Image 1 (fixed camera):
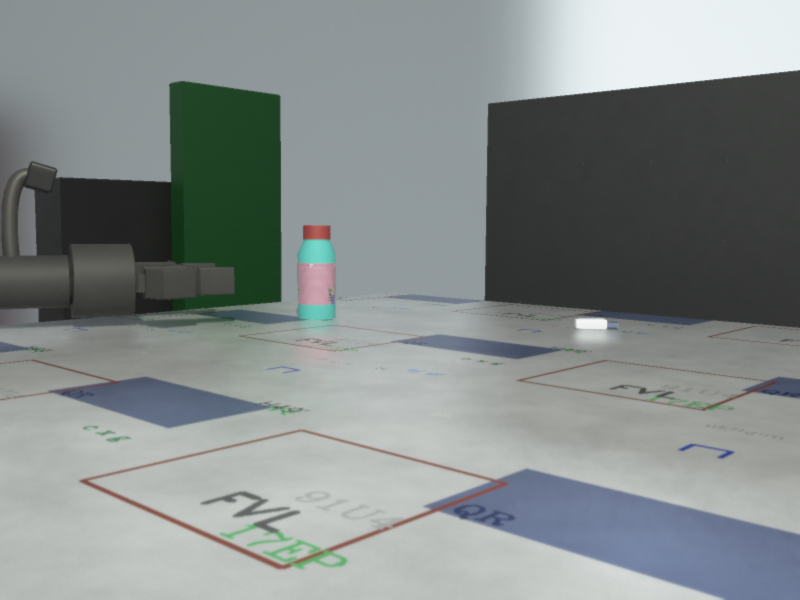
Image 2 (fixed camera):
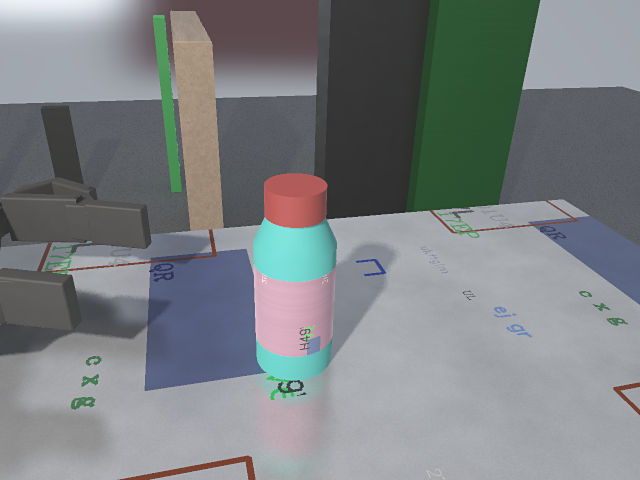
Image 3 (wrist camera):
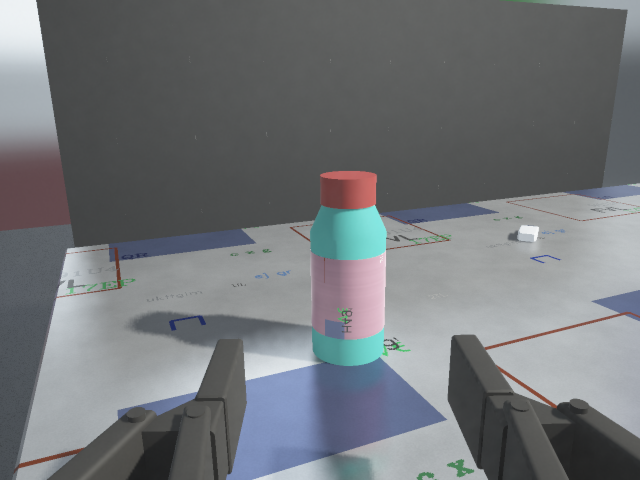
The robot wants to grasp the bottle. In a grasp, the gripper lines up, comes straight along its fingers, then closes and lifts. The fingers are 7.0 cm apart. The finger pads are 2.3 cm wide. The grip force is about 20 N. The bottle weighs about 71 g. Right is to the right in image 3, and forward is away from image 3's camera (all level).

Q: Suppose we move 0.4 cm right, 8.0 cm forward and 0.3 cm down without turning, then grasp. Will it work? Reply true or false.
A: false

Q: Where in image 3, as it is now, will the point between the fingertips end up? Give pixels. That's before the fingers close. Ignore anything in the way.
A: (346, 290)
